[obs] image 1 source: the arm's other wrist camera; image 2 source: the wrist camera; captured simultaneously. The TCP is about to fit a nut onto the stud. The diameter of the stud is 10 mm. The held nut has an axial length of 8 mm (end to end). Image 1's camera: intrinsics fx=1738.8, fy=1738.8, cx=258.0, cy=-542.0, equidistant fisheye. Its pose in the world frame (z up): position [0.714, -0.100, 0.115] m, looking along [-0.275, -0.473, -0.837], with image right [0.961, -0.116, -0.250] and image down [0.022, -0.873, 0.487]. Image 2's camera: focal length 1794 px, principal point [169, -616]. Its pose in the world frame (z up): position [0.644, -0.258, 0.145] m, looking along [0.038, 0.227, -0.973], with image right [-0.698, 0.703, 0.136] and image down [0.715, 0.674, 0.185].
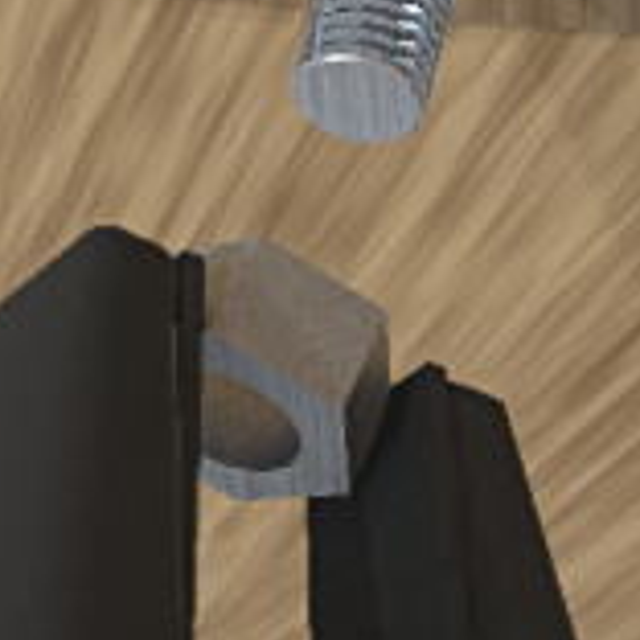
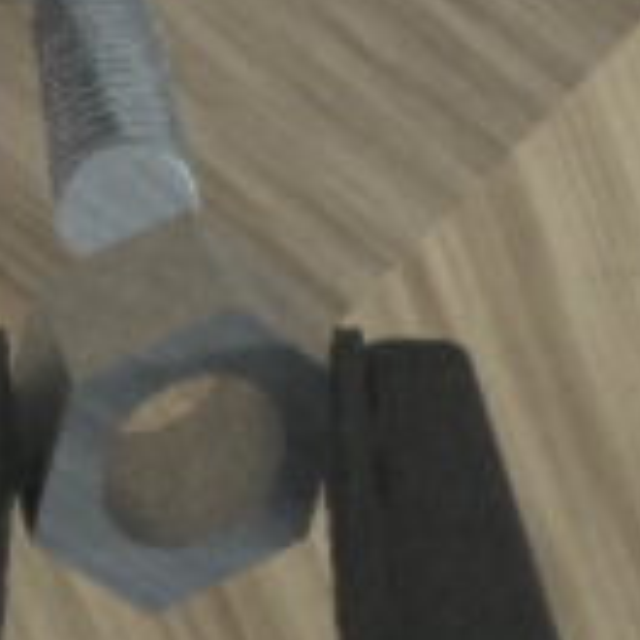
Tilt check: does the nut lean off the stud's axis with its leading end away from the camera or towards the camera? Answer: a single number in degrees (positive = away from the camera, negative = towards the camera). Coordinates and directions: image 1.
5.2
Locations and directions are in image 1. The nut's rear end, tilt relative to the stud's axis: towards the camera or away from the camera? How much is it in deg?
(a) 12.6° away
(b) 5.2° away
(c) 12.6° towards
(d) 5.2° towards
d
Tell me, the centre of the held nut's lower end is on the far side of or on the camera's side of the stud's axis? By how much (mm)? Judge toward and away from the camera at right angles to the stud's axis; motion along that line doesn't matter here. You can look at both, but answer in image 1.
Far side, 3 mm
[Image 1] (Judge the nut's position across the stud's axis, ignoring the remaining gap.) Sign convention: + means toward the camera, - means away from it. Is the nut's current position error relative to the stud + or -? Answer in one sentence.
The error is -.
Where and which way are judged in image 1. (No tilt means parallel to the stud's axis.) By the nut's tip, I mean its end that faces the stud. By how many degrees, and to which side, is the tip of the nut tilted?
8.2° to the right
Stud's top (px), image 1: [356, 102]
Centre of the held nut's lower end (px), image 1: [273, 325]
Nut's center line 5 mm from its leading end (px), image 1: [244, 380]
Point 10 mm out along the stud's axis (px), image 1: [324, 214]
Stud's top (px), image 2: [127, 211]
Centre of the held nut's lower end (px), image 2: [147, 352]
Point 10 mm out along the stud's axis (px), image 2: [145, 314]
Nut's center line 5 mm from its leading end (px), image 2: [174, 415]
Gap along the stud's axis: 18 mm
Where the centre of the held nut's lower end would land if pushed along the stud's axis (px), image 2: [115, 166]
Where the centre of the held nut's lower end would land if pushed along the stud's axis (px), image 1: [334, 126]
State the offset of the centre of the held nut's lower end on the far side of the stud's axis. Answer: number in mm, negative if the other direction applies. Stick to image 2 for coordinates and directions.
-4
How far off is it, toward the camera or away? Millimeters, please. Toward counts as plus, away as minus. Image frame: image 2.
+4 mm
